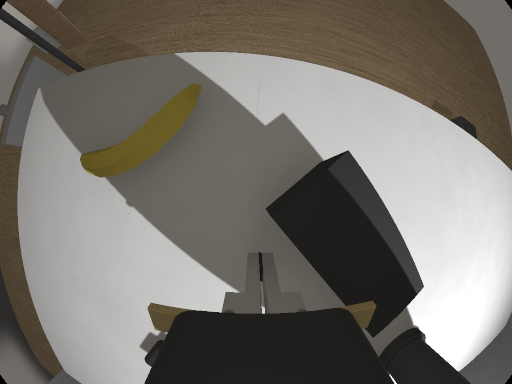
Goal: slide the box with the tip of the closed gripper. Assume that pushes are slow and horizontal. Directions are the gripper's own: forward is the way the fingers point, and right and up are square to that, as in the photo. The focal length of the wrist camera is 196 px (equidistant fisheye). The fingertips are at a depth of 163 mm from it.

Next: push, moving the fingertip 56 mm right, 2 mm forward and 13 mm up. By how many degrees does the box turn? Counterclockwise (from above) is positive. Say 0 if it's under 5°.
-15
